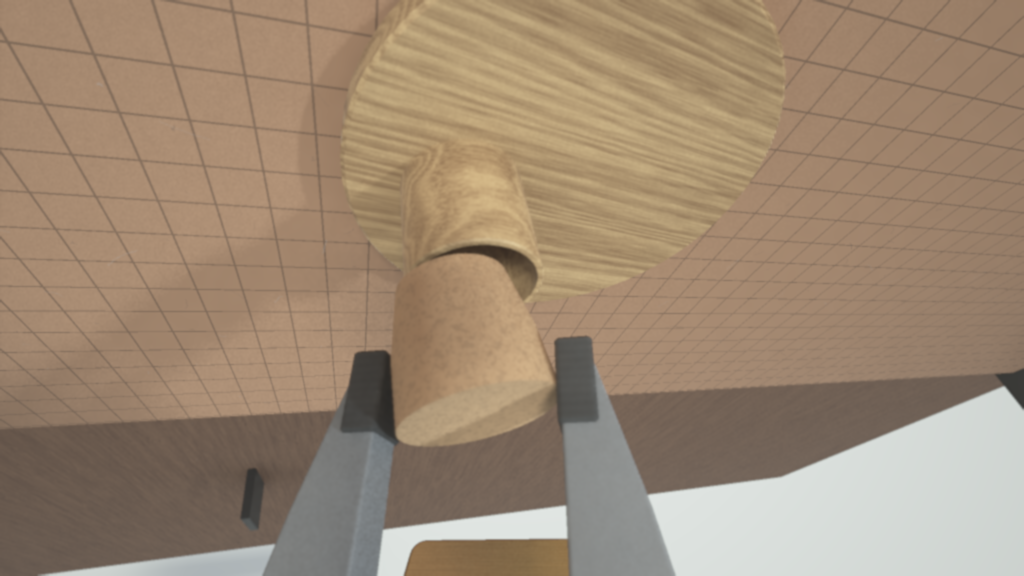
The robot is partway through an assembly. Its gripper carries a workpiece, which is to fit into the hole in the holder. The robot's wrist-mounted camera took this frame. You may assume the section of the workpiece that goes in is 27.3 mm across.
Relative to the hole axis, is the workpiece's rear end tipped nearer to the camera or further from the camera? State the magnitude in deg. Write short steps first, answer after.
Leading end at [452, 288]
20 mm back along its center line: [473, 380]
If it were straight, that would be at [462, 380]
The difference has a component of 2.5 px further from the camera
At about 2.36 px/mm, that's 2.5 / 2.36 = 1.1 mm
Its rear end leans asin(1.1 / 20) = 3° that way, so its leading end points nearer to the camera
Answer: further, 3 deg
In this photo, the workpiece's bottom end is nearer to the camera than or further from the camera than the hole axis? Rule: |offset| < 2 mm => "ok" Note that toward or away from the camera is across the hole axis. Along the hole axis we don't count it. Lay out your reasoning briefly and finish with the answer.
Leading end at [452, 288], hole at [475, 286]
Gap along the axis ≈ 4.3 mm
Pushed straight in, it lands at [450, 271]
Its miss has a component of 17.6 px nearer to the camera
Scale that way ≈ 2.81 px/mm
Offset = 17.6 / 2.81 = 6.3 mm
Answer: nearer
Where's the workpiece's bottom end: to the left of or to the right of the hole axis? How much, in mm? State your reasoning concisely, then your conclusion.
Leading end at [452, 288], hole at [475, 286]
Gap along the axis ≈ 4.3 mm
Pushed straight in, it lands at [450, 271]
Its miss has a component of 23.1 px to the left
Scale that way ≈ 4.78 px/mm
Offset = 23.1 / 4.78 = 4.8 mm
Answer: left, 4.8 mm
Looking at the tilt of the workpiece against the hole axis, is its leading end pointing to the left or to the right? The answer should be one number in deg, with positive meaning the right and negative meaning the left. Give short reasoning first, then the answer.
Leading end at [452, 288]
20 mm back along its center line: [473, 380]
If it were straight, that would be at [462, 380]
The difference has a component of 10.9 px to the right
At about 5.69 px/mm, that's 10.9 / 5.69 = 1.9 mm
Its rear end leans asin(1.9 / 20) = 5° that way, so its leading end points to the left
Answer: -5
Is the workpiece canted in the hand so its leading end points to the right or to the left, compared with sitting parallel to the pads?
left
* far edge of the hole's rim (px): [478, 319]
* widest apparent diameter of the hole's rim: 128 px
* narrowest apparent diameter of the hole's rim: 74 px
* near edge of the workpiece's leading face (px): [447, 255]
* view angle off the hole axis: 55 deg
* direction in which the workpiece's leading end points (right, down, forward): [-0.26, -0.82, 0.50]
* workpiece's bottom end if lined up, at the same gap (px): [478, 302]
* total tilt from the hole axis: 6 deg
